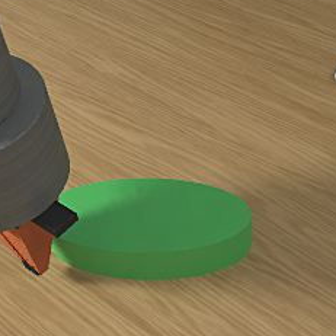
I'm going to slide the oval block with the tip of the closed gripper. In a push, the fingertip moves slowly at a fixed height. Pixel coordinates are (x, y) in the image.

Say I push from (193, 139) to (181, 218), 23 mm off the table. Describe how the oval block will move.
It slides, and turns clockwise by about 25° (seen from above).
